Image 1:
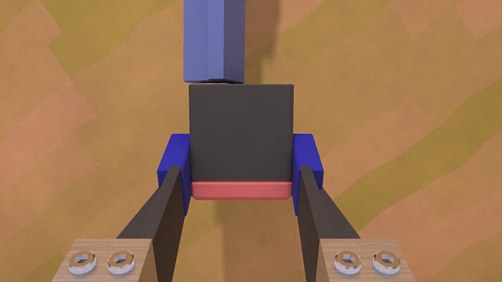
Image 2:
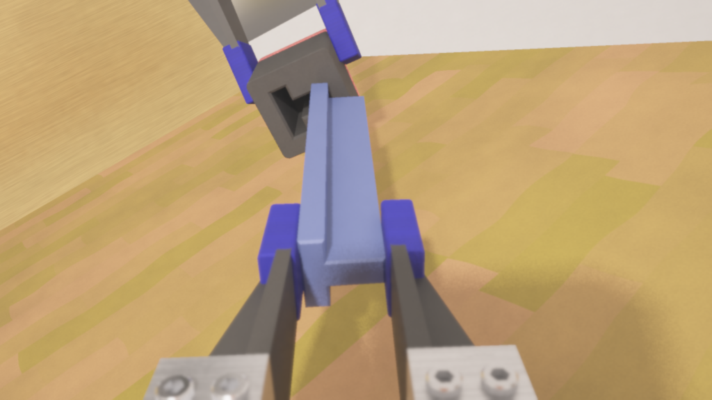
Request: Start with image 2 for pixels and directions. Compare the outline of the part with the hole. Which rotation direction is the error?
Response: Clockwise
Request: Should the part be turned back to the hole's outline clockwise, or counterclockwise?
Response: counterclockwise
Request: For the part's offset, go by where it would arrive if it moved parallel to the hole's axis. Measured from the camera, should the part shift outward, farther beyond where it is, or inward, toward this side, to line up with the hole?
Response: Outward
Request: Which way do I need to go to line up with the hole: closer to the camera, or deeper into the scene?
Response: Deeper into the scene.
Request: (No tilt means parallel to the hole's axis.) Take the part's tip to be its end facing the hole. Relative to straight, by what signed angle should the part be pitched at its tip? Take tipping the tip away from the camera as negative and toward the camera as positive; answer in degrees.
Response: -3°
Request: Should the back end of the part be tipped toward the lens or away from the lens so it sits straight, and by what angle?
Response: Toward the lens, 3°
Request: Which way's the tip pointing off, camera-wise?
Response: Toward the camera.
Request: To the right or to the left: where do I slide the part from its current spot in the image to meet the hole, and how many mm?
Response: To the left, 14 mm
